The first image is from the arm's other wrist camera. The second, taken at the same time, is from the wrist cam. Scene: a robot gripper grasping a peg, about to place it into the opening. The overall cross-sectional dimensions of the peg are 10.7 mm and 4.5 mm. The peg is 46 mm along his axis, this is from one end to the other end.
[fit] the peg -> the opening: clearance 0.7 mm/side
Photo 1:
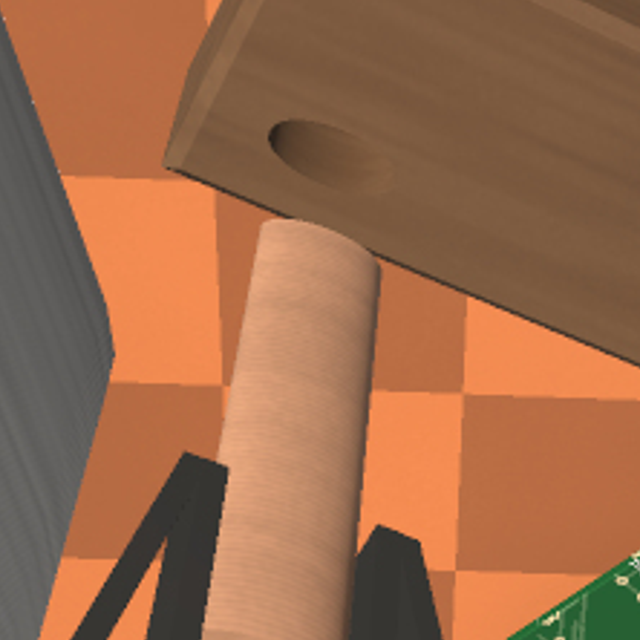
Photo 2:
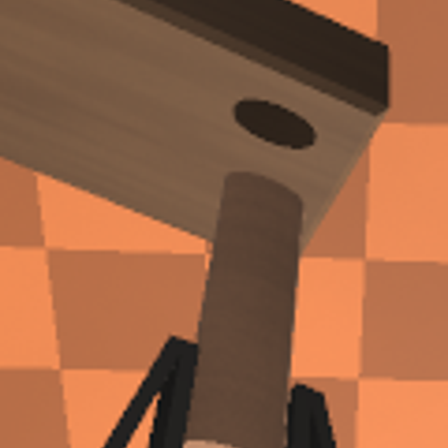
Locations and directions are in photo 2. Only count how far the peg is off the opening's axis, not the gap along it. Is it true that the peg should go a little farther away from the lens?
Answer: No
